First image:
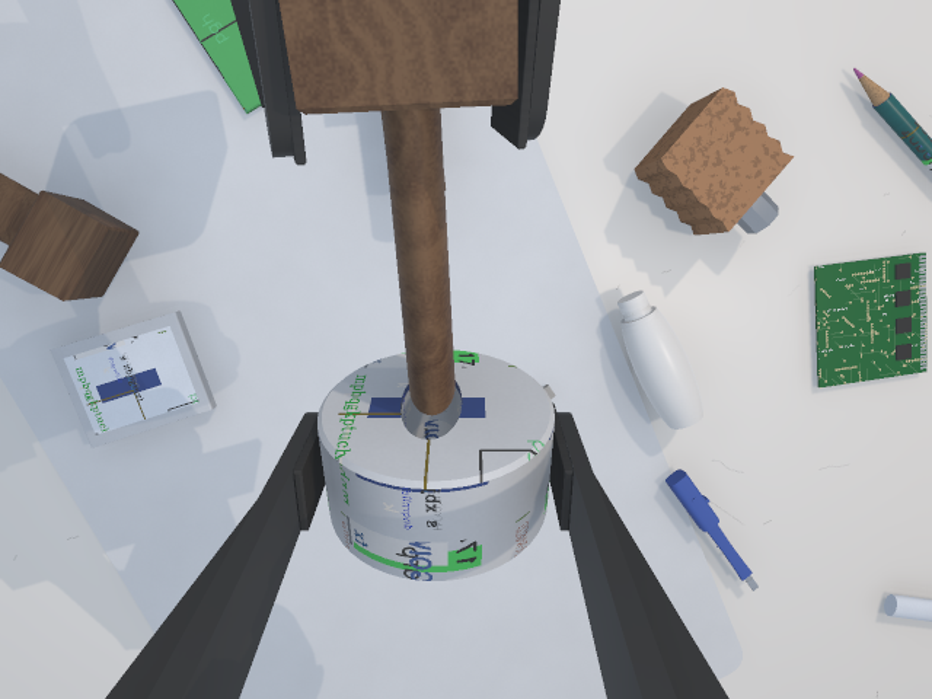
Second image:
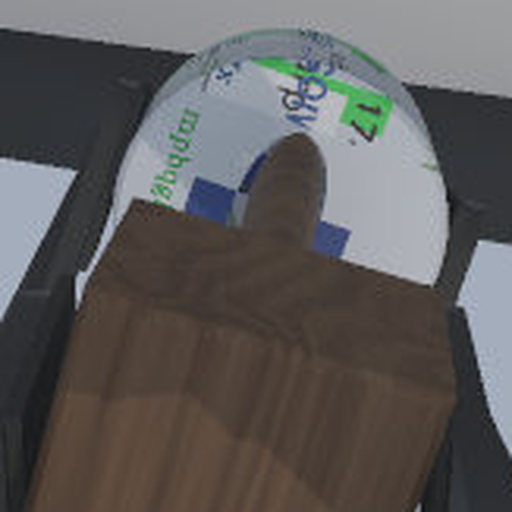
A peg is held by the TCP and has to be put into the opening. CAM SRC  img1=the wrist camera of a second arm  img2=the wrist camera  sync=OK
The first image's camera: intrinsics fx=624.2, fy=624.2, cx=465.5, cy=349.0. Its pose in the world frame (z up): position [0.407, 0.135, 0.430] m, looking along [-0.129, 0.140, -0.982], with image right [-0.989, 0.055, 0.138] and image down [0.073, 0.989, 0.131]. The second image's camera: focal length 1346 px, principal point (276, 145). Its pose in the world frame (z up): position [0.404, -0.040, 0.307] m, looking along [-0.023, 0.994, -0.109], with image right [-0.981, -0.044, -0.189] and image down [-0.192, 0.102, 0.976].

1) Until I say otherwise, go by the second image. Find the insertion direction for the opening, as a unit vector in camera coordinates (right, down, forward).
[0.03, -0.26, 0.96]
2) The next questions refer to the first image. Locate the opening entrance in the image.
(431, 401)
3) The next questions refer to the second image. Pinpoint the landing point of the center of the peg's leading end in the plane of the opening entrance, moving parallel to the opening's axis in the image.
(281, 200)
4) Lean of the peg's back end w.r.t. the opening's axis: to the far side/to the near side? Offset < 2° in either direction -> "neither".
neither
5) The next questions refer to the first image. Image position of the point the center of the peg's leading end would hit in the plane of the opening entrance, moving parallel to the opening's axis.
(432, 395)
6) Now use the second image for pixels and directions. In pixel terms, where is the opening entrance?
(274, 216)
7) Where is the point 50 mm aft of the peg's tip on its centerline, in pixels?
(252, 342)
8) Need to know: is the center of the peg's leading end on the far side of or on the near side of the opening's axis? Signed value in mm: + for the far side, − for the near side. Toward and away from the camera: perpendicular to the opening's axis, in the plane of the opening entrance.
-2.6
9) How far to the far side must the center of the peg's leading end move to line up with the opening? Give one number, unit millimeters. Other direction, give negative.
2.6
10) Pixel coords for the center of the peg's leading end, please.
(280, 206)
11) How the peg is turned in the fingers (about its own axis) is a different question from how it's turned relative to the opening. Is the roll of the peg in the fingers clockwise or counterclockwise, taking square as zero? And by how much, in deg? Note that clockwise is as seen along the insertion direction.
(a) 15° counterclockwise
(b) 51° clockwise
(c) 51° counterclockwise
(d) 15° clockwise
d
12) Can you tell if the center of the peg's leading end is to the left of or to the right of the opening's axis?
Right
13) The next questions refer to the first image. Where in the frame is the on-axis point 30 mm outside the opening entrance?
(427, 275)
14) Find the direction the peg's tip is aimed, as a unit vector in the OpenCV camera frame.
[0.04, 0.86, 0.50]
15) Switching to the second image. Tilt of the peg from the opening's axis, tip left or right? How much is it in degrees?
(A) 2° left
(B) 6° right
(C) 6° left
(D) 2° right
D
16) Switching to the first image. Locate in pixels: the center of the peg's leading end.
(432, 383)
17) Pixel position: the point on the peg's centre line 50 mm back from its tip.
(414, 154)
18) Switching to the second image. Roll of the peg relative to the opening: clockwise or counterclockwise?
Counterclockwise
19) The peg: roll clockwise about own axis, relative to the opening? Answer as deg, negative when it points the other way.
-3
